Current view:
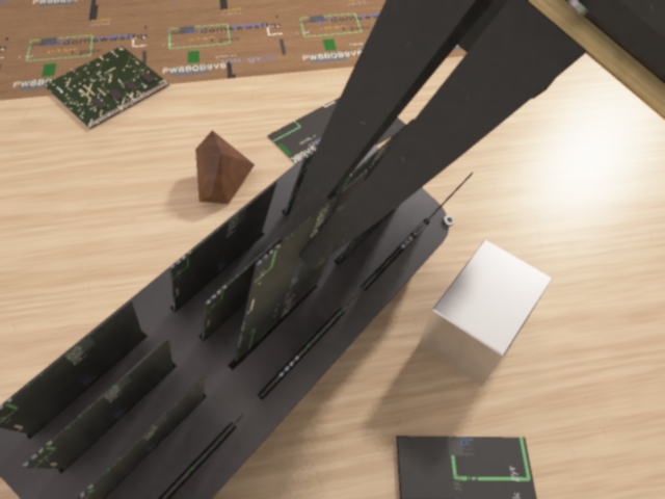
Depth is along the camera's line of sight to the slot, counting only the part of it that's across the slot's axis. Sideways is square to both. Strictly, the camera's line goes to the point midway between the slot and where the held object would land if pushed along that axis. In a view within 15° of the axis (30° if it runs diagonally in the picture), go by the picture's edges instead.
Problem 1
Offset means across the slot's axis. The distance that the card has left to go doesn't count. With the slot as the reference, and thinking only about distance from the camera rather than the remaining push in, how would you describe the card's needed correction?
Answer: Closer to the camera

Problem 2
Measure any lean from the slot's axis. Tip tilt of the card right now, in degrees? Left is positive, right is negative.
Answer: -4°

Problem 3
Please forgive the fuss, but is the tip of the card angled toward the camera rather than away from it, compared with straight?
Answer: Yes
